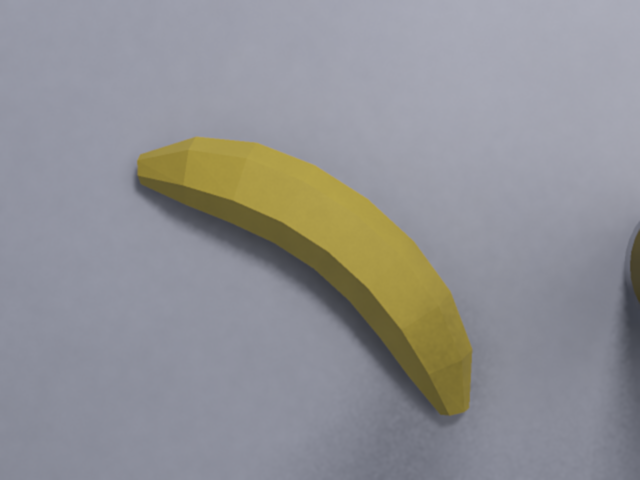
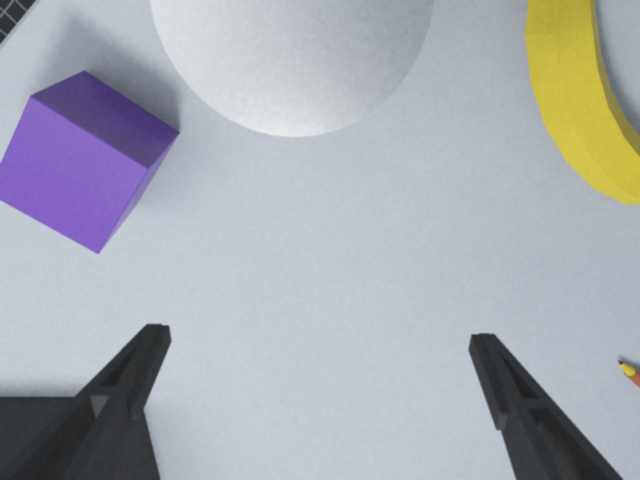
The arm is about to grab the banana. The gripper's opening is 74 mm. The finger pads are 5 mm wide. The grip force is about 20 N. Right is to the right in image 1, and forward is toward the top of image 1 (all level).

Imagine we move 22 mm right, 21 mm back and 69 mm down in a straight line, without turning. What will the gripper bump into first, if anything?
Nothing
